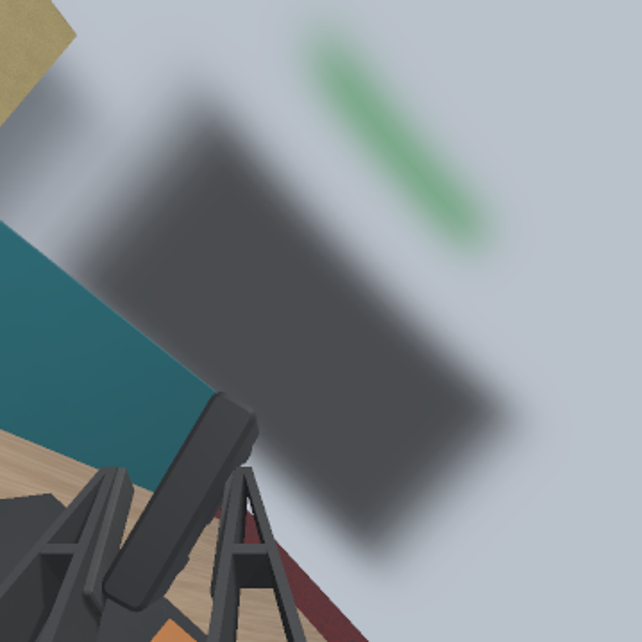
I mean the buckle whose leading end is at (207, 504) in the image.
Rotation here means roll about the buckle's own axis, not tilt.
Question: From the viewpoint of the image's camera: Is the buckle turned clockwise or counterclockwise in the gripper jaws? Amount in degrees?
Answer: clockwise, 30 deg
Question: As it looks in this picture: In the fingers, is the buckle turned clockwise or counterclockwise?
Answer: clockwise
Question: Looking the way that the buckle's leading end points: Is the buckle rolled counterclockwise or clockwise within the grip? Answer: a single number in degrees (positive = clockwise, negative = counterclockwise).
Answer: +30
